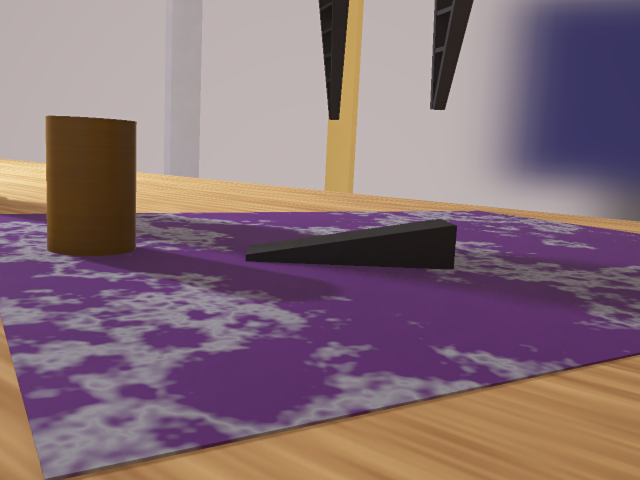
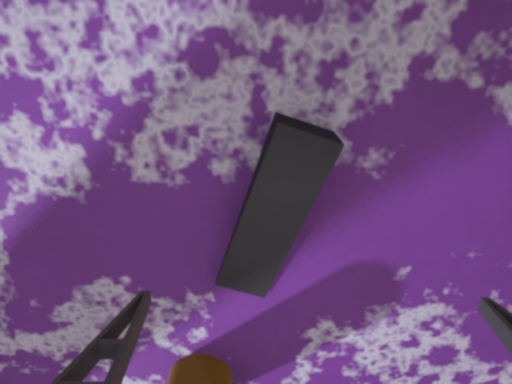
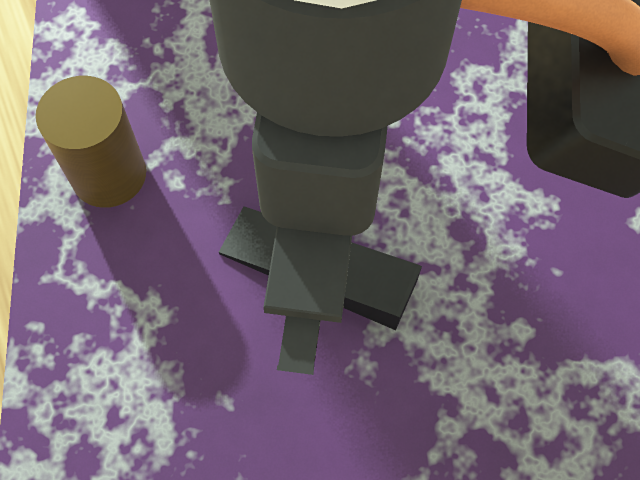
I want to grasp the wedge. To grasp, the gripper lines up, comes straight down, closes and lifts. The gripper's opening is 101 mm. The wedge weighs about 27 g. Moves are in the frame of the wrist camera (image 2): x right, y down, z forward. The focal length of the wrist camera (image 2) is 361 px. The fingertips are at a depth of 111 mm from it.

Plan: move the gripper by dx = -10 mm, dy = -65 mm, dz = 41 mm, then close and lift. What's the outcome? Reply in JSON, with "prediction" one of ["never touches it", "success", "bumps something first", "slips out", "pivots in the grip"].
{"prediction": "slips out"}

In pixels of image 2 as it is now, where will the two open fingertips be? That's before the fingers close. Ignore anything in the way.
(154, 114) and (394, 120)

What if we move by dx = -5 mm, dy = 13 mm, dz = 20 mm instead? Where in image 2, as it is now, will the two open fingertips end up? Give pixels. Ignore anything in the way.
(152, 317) and (431, 322)
